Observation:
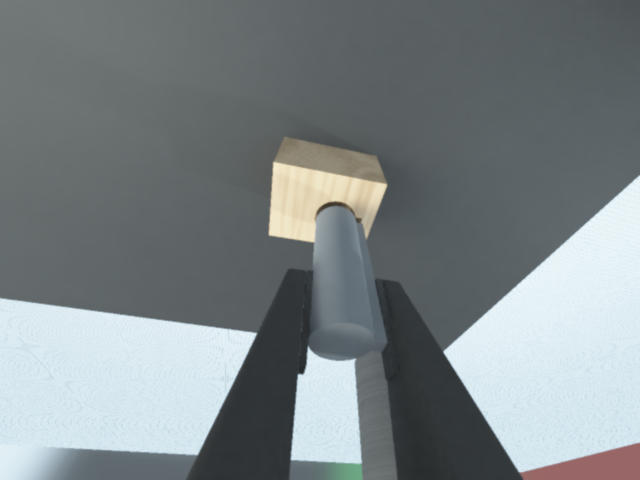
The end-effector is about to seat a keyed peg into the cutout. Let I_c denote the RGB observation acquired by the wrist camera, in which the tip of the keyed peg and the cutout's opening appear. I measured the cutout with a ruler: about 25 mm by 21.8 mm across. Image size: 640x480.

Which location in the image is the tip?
(335, 224)
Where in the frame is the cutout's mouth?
(334, 219)
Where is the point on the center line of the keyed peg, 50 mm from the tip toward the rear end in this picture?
(339, 301)
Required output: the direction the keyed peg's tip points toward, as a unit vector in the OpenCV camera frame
[-0.01, -0.61, 0.79]
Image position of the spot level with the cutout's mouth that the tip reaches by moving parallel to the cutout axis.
(335, 215)
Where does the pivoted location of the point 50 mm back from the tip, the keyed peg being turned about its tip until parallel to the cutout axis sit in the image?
(338, 305)
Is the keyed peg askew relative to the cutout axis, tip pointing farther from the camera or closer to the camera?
farther
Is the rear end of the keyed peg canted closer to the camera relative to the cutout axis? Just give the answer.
yes
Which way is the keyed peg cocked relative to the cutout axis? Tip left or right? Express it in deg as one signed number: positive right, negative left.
-0.4
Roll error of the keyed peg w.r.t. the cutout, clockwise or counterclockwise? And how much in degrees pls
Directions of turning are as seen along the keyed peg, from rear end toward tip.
counterclockwise, 1.7°
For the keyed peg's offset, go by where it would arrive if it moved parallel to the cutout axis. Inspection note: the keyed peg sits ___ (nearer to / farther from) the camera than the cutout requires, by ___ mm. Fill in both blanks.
Nearer to, 2.2 mm
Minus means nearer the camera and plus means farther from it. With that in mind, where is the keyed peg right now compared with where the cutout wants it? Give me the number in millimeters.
-2.2 mm
